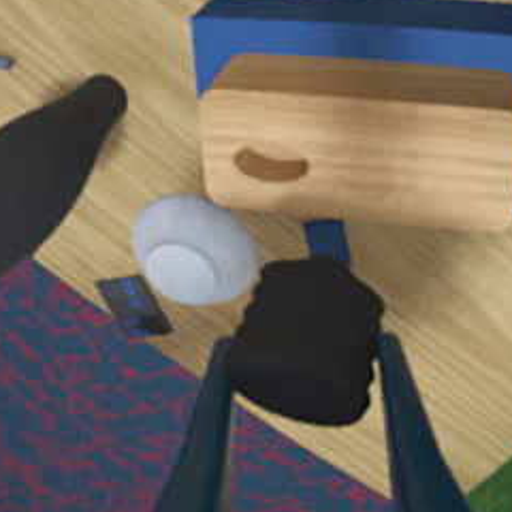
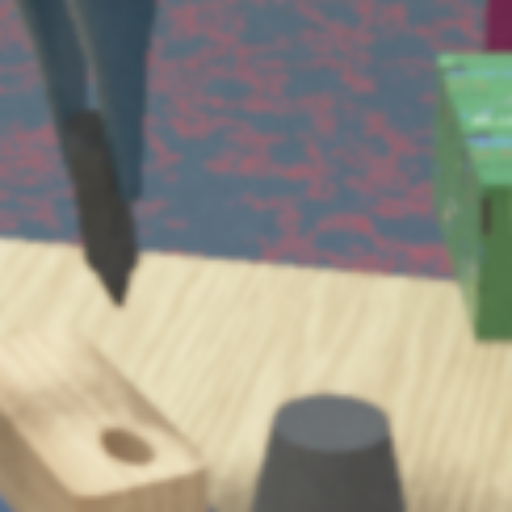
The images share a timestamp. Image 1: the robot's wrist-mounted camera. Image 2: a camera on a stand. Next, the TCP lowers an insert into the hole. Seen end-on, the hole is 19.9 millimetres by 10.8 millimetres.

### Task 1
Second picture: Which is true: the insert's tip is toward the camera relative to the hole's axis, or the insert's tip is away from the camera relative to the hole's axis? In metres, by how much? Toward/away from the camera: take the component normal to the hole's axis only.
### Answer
Away, 0.0220 m
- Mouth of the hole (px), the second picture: [127, 444]
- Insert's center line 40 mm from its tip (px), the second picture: [95, 149]
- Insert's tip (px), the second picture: [118, 301]
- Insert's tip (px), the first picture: [331, 261]
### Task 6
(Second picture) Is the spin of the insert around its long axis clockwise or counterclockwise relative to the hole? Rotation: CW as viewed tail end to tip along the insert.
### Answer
Clockwise
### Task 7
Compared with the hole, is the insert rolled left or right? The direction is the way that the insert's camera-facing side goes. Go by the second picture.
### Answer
Left
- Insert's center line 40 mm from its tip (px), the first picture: [299, 375]
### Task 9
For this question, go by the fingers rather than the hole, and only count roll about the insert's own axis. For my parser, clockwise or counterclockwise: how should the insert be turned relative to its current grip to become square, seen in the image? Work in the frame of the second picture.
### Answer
counterclockwise
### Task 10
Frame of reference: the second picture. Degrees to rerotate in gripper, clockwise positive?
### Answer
-18°
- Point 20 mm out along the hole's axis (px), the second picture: [126, 368]
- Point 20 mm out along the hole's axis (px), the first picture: [248, 208]
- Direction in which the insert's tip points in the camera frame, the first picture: [0.18, -0.43, 0.88]
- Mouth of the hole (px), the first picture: [269, 166]
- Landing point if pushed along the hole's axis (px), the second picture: [120, 398]
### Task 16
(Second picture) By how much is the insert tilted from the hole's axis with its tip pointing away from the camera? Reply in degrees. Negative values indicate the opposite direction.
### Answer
1
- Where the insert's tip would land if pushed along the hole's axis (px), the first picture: [349, 199]
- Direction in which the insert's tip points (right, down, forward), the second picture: [0.15, 0.91, 0.39]
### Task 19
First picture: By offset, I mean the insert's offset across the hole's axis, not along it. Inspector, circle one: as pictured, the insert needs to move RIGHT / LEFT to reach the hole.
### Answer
Left
